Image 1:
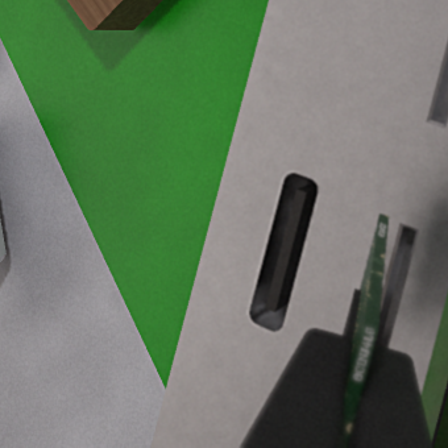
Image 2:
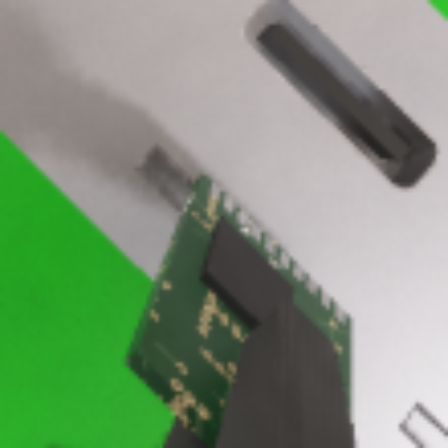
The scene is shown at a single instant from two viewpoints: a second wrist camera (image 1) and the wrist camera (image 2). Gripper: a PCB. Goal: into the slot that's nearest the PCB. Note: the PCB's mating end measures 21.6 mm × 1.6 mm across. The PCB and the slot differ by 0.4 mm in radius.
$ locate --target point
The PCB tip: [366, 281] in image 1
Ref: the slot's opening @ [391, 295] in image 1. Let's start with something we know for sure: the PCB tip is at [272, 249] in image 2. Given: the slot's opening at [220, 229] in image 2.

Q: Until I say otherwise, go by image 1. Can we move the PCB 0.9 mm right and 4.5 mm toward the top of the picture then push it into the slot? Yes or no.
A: No. That move goes the wrong way. Swing the PCB's rear end 17.0° left and 4.1° toward the top of the picture, pivoting on its leading end. Shift the PCB 0.9 mm right and 4.5 mm toward the bottom of the picture. Then slide it straight in.
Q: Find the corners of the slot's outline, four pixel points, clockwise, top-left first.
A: [402, 226], [415, 231], [380, 364], [367, 358]
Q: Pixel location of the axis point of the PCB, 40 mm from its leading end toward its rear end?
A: [347, 409]
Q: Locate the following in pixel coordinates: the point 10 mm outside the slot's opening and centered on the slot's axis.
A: [371, 313]
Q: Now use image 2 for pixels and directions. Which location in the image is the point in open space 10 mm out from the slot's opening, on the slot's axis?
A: [230, 238]
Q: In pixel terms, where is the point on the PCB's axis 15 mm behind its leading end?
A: [263, 304]
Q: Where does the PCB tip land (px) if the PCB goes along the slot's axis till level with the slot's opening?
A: [259, 240]
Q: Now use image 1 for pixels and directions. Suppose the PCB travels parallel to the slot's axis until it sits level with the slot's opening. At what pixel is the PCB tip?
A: [386, 266]
